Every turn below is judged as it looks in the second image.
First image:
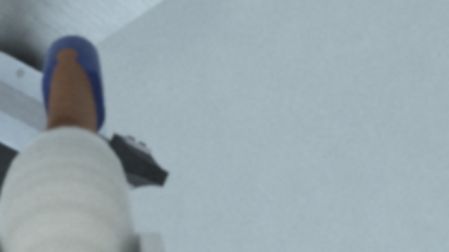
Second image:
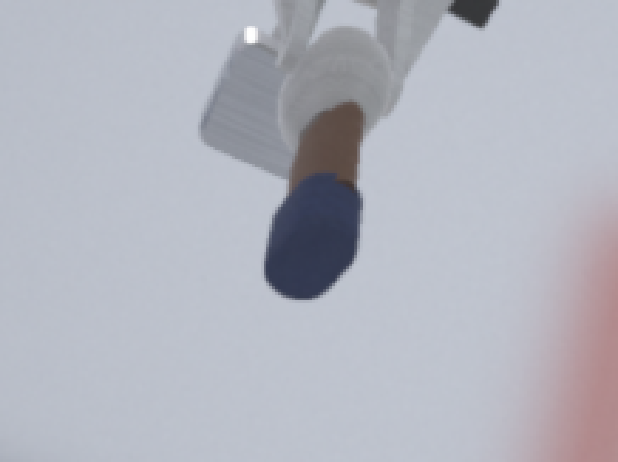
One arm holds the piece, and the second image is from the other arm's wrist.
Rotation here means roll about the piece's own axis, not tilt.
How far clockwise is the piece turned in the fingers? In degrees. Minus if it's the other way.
8.6
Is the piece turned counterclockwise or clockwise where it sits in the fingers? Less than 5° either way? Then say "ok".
Clockwise
